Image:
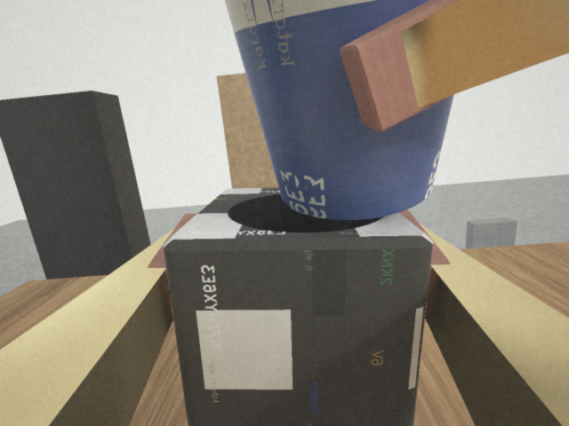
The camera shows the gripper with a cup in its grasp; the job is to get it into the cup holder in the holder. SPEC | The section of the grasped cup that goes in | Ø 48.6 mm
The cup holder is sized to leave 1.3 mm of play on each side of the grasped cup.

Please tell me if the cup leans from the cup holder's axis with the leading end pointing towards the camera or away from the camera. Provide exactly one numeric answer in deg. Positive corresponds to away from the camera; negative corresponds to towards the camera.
14
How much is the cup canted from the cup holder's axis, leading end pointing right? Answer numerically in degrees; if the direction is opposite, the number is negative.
5
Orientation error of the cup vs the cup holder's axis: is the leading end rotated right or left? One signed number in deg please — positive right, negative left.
5
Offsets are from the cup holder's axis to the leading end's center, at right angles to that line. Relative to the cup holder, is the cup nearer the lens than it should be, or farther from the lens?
Farther
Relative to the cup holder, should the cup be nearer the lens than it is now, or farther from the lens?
Nearer
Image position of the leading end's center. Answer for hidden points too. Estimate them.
(352, 183)
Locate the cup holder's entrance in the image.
(305, 208)
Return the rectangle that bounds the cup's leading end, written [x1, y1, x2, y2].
[281, 158, 432, 219]
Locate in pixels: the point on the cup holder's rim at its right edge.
(384, 208)
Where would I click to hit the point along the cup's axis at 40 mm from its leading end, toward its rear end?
(347, 49)
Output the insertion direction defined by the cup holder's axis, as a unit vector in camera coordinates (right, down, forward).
[0.03, 0.97, 0.26]
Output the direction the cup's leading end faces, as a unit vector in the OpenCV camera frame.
[0.14, 0.87, 0.47]
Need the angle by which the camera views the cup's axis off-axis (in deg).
66 deg
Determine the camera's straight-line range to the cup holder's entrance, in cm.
10.2 cm
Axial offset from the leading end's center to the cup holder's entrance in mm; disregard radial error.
7.4 mm
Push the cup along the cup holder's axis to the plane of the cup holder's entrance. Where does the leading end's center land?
(351, 205)
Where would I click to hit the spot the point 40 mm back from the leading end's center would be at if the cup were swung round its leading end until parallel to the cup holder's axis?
(356, 52)
